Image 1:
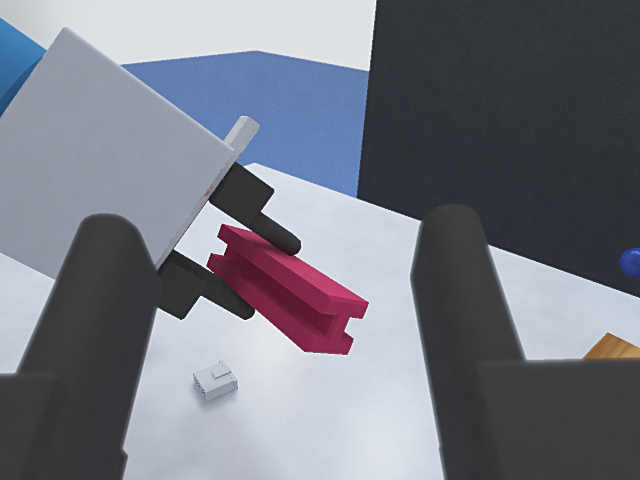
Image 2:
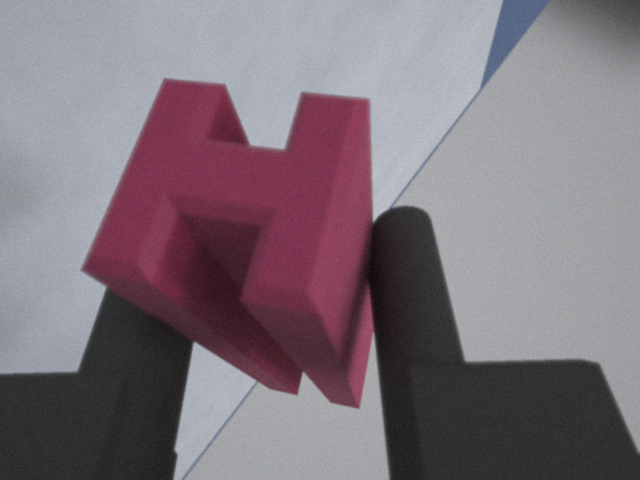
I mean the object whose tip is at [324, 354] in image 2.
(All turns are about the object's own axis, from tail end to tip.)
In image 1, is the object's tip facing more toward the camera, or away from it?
toward

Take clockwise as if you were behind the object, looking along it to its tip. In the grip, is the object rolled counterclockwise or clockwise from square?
clockwise

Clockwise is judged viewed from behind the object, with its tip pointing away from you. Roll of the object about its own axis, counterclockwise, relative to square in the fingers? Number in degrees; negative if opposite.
-14
